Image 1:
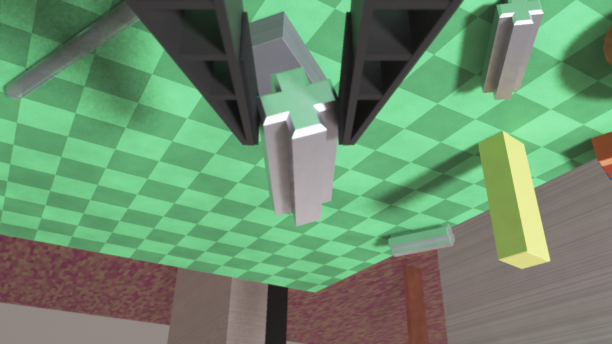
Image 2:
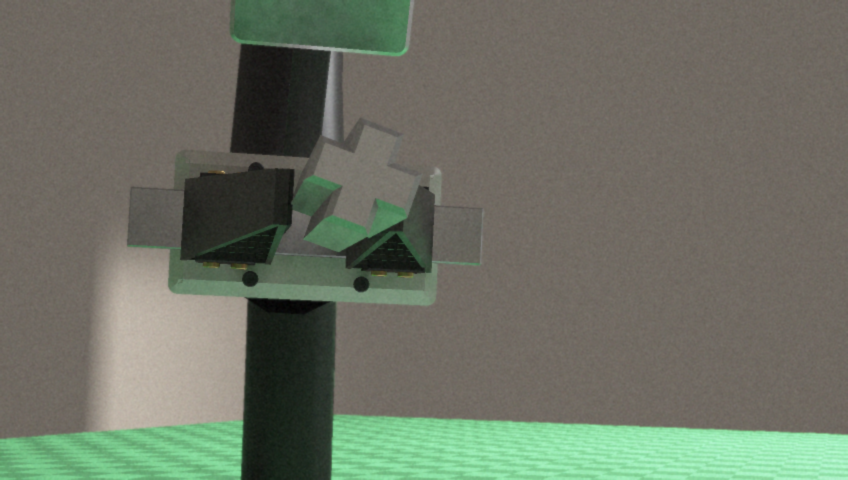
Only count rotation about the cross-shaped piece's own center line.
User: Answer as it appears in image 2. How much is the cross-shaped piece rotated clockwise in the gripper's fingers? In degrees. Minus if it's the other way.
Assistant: 17
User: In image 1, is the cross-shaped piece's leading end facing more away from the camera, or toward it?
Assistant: away
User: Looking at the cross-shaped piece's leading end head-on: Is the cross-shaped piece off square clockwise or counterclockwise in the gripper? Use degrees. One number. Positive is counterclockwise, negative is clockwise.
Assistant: -17
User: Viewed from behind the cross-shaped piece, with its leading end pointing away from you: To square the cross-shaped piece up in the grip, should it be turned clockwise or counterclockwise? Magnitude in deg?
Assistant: 17° clockwise
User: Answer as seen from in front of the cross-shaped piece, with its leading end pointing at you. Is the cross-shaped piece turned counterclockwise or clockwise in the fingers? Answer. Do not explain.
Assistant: clockwise
